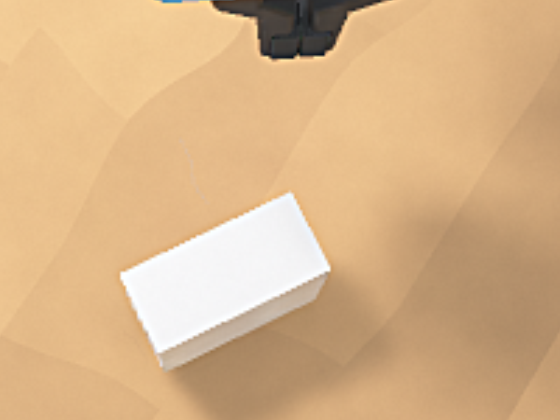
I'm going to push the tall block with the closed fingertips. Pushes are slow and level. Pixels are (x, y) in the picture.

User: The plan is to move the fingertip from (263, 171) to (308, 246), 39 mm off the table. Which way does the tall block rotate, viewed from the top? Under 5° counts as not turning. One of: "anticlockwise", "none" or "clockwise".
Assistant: clockwise

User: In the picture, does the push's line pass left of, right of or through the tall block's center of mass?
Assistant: Right of it

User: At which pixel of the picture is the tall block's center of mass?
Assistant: (224, 287)
